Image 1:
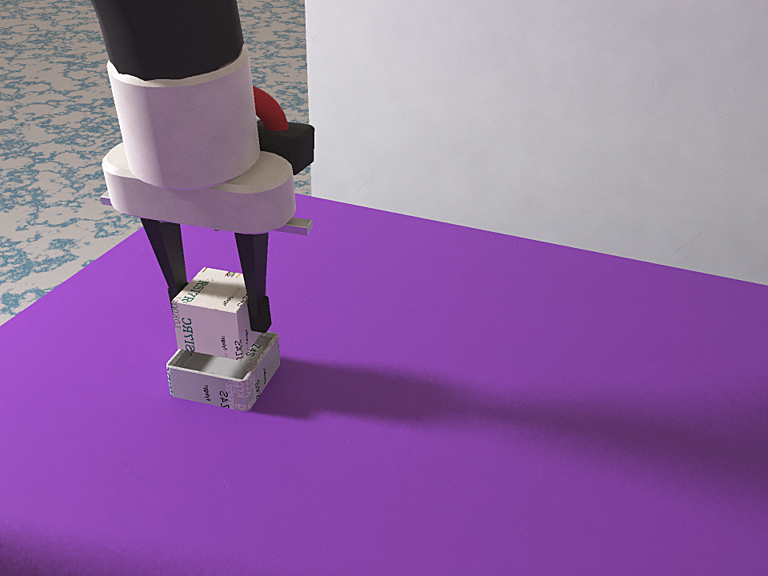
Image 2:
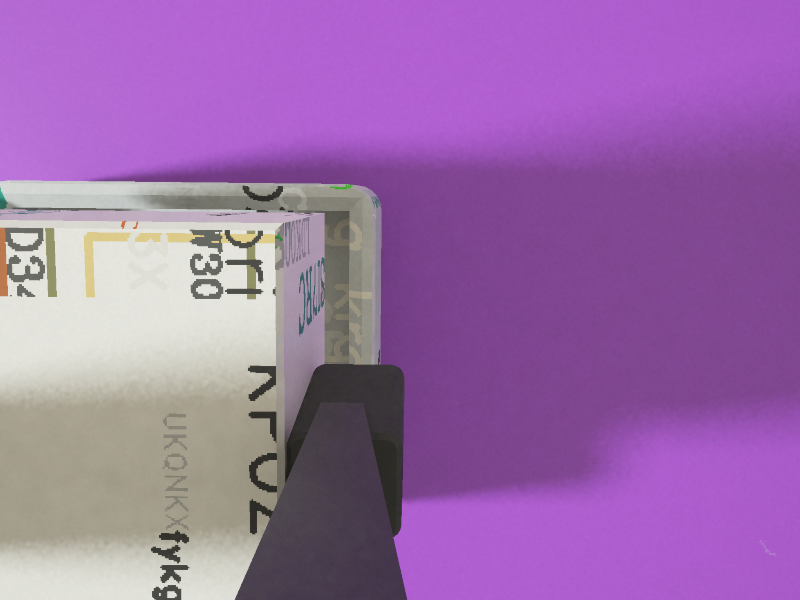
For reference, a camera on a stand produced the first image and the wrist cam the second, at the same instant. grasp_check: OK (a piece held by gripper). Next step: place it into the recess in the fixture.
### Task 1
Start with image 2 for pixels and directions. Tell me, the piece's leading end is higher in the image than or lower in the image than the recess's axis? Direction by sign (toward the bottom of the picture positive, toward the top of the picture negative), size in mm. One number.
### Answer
-2.5
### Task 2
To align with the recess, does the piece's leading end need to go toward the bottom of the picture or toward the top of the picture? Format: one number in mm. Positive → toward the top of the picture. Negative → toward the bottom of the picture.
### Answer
-2.5
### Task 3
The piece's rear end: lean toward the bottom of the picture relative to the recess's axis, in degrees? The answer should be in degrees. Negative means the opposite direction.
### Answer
0
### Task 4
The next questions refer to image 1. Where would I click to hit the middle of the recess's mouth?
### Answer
(223, 349)
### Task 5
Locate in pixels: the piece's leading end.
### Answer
(224, 336)
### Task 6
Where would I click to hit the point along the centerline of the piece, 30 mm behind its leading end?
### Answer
(220, 297)
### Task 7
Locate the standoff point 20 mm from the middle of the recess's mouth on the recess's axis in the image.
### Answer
(221, 323)
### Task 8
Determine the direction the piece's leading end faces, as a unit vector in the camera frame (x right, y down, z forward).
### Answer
[-0.01, 0.85, 0.52]
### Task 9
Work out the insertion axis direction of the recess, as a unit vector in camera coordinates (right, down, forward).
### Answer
[-0.01, 0.85, 0.52]
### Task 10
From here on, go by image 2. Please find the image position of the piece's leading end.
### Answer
(163, 373)
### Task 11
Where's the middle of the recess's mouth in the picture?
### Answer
(180, 377)
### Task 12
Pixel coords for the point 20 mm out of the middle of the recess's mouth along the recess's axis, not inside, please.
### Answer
(136, 413)
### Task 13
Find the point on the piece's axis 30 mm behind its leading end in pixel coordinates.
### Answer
(75, 437)
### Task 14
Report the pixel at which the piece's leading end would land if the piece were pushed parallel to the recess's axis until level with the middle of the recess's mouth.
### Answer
(180, 361)
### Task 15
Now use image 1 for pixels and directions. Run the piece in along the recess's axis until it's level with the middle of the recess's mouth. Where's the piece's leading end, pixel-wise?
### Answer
(225, 347)
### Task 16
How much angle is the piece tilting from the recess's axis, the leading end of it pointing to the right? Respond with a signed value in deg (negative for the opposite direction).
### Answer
0
